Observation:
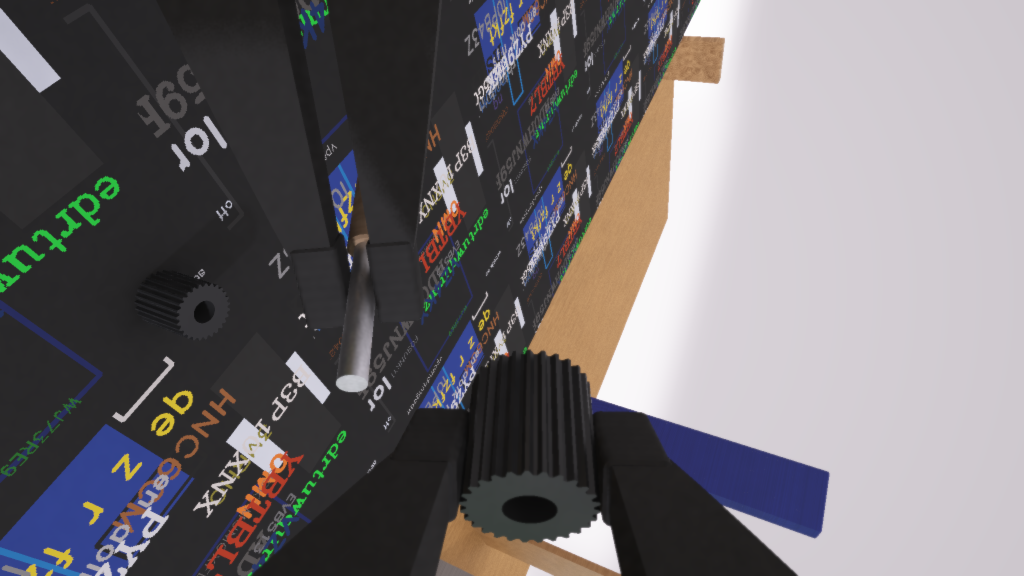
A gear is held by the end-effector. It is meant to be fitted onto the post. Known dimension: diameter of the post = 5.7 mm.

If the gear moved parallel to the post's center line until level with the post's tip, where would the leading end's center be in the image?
[525, 349]
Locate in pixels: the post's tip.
[351, 383]
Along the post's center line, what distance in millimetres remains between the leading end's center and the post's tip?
8 mm
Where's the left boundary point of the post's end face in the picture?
[336, 384]
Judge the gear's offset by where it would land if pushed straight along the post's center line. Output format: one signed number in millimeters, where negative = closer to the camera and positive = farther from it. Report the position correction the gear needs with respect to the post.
10
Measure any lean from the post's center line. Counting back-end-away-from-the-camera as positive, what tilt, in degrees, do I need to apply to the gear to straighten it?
6 degrees
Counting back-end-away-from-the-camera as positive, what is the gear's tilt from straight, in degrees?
-6 degrees
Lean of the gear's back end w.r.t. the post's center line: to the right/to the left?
Left
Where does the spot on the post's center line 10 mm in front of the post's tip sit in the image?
[346, 433]
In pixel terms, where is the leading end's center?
[530, 389]
